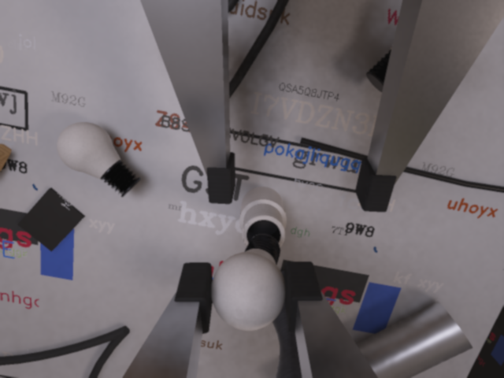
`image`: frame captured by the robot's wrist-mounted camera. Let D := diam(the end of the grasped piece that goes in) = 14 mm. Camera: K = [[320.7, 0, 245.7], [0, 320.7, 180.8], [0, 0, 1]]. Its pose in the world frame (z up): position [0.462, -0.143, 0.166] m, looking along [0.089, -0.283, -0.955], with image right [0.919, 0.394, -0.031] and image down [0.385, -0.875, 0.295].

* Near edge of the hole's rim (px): [262, 219]
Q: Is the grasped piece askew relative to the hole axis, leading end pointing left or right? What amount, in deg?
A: Right, 12°
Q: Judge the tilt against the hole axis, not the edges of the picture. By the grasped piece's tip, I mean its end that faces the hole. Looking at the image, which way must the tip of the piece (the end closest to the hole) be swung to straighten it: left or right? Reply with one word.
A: left
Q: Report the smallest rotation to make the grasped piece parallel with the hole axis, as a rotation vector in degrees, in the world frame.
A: [-4, 11, 0]
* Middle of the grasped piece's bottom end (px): [264, 248]
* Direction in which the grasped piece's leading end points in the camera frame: [0.23, -0.27, 0.93]
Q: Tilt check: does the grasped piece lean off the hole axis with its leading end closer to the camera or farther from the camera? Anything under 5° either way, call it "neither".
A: neither
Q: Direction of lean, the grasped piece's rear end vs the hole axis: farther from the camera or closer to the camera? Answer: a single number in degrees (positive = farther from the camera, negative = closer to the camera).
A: -1
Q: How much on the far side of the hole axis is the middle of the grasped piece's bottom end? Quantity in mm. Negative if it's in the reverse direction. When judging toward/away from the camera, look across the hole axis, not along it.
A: 0
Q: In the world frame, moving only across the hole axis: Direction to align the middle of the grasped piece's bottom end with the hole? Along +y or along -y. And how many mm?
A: 0 mm
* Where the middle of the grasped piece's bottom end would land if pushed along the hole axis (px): [263, 236]
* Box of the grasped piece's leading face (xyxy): [248, 233, 280, 262]
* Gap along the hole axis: 11 mm
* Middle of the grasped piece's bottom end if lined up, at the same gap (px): [264, 247]
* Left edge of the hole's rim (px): [246, 236]
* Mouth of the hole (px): [263, 235]
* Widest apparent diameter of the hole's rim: 35 px
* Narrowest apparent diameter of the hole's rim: 31 px
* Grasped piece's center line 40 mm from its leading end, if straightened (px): [267, 314]
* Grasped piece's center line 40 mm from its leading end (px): [240, 310]
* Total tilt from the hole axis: 12°
